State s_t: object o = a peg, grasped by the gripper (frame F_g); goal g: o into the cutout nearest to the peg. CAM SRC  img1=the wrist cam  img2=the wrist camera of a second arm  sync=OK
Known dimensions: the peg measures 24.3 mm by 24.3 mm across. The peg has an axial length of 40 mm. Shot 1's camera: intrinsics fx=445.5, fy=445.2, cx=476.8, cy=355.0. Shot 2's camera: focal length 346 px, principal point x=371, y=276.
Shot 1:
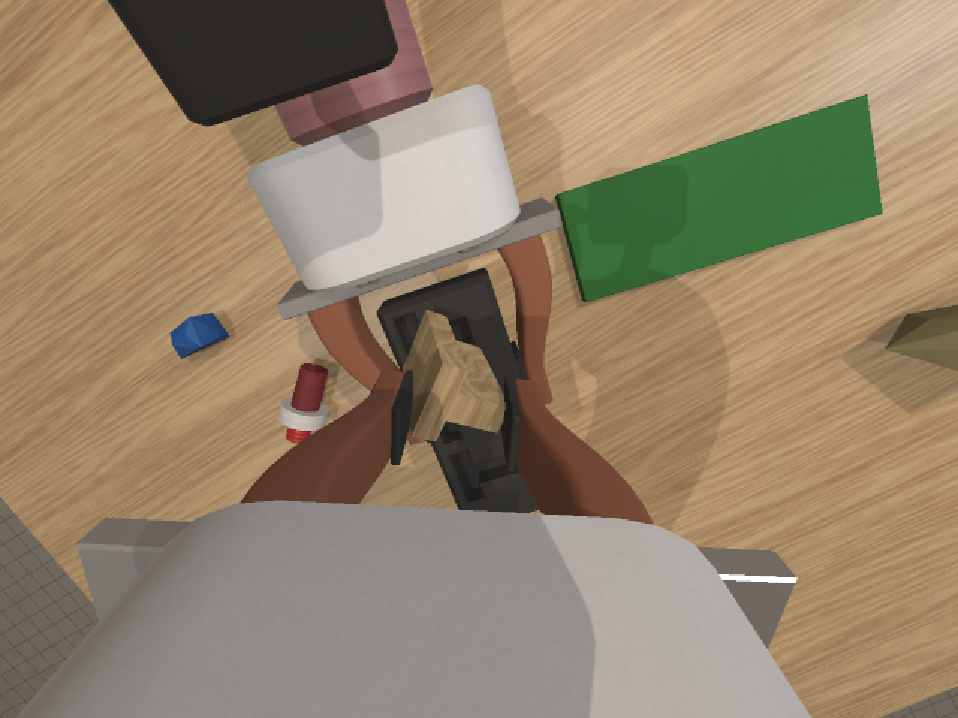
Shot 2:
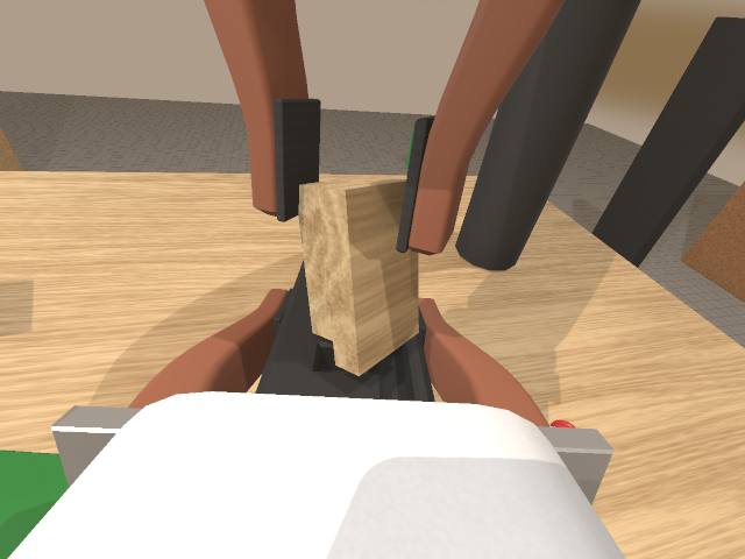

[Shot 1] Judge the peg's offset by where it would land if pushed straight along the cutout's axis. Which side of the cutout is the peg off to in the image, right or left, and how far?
Right, 3.7 mm
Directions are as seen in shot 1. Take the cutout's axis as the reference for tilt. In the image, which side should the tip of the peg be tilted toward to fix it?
Right
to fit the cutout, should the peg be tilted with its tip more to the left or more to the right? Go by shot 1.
right
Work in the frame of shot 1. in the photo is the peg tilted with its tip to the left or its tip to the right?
left
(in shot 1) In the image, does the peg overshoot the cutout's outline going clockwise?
Yes.
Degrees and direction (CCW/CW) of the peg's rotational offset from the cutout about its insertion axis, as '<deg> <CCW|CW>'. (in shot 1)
41 CW
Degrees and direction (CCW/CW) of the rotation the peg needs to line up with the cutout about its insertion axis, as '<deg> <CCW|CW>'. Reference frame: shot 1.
41 CCW
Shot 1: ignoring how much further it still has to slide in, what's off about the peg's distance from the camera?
it's too far
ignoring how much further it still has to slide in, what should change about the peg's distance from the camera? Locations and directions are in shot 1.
make it closer
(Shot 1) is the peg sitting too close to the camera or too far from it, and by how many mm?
too far from the camera, 1.2 mm
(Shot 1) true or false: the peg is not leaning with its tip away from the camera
true
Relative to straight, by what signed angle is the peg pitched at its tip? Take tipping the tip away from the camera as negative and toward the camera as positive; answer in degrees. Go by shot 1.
+6°
